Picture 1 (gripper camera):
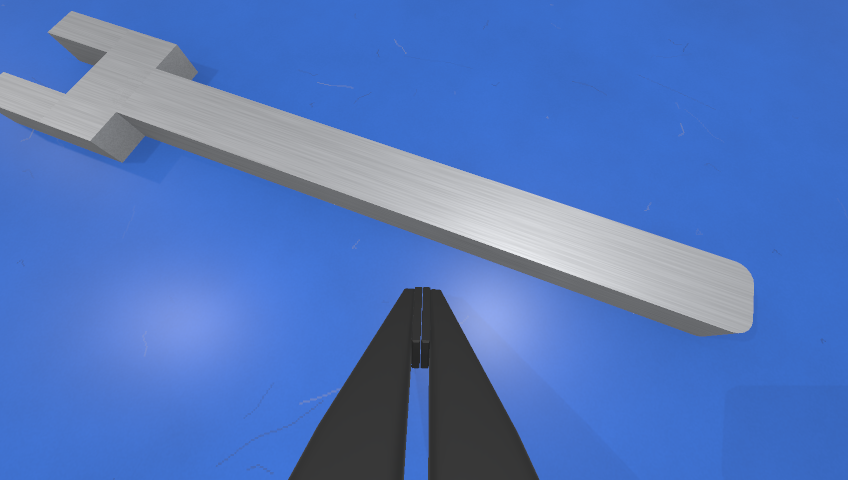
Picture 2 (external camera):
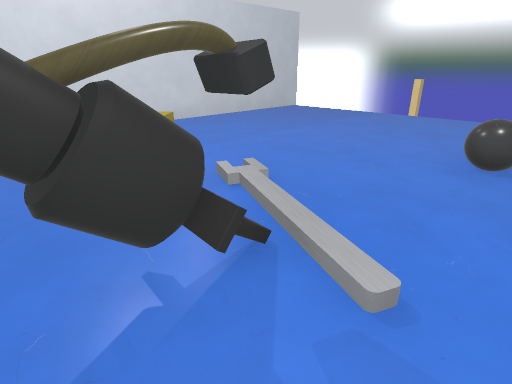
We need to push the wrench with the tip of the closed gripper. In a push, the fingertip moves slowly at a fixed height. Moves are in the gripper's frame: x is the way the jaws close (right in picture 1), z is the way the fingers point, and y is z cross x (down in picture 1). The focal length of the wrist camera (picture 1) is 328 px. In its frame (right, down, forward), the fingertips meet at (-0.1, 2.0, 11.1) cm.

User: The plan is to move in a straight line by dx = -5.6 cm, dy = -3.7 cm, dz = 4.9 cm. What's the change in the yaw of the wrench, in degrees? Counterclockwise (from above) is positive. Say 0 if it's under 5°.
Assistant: 0

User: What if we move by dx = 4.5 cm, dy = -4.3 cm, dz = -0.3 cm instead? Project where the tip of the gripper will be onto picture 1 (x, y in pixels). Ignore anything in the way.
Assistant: (600, 188)

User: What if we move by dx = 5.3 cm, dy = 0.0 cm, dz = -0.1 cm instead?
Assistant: (579, 306)

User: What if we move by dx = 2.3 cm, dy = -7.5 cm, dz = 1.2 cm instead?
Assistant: (524, 40)
